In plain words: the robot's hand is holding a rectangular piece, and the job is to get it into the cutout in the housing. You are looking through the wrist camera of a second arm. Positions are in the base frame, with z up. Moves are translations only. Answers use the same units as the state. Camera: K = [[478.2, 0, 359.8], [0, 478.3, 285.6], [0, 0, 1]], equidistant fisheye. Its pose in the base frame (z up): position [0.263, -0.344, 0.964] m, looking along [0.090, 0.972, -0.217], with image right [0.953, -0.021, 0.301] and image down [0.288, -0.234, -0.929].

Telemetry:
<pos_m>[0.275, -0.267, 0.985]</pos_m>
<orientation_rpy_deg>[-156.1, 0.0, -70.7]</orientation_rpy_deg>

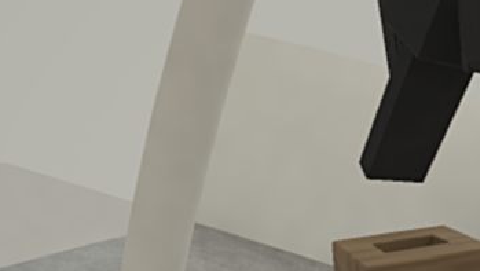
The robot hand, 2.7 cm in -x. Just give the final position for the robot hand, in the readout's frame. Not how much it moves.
[0.248, -0.267, 0.985]
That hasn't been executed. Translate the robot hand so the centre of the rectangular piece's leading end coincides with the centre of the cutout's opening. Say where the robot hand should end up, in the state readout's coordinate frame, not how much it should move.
[0.283, -0.267, 0.973]
